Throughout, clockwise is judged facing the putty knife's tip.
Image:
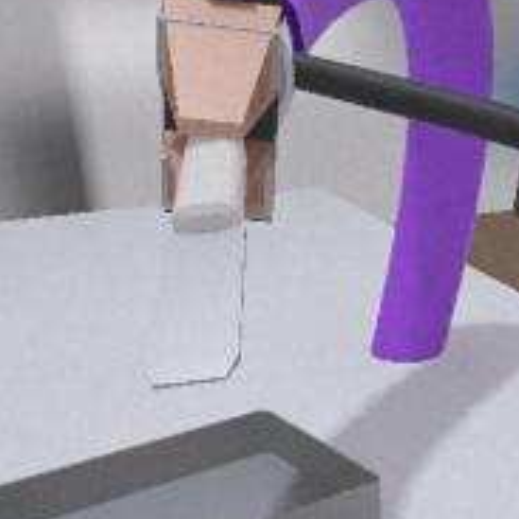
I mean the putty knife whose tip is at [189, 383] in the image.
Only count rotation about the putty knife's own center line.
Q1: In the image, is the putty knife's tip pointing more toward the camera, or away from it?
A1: toward
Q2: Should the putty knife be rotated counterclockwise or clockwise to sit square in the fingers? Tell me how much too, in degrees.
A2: 12° clockwise
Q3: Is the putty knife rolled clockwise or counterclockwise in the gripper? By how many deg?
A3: 12° counterclockwise
